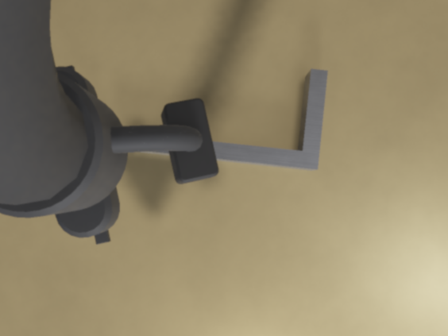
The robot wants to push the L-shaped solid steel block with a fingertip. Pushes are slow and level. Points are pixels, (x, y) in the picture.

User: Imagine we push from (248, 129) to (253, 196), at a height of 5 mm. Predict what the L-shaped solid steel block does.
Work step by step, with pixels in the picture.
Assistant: In the picture, it goes mostly down.
The center of mass is at (248, 140).
The push's line passes through the center of mass.
Pushing down, through the center of mass, slides it with almost no turn.
Answer: It slides along with almost no turn.
